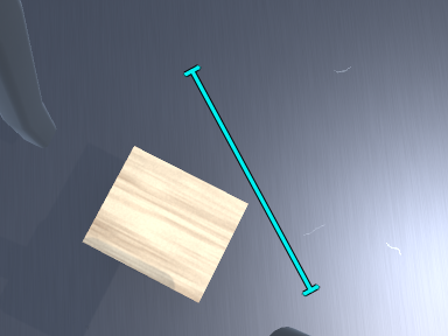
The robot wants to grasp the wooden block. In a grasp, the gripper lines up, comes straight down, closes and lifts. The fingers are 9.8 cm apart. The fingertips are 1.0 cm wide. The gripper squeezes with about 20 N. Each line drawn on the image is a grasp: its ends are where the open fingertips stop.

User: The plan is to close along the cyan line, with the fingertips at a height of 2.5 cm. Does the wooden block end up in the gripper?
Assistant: No
